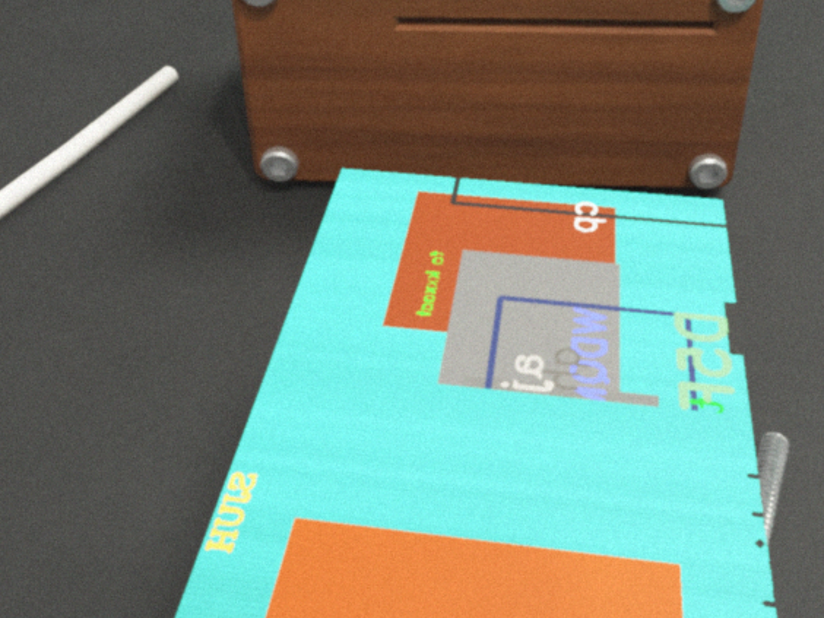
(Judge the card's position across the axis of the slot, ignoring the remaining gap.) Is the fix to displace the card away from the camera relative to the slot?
No
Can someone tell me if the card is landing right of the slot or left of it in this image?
It's landing left of it.
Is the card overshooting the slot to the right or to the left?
left
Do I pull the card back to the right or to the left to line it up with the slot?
right
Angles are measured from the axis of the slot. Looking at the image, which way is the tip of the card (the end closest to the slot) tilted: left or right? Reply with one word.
right
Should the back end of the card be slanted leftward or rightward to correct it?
It should be slanted rightward.
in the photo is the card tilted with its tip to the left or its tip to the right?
right
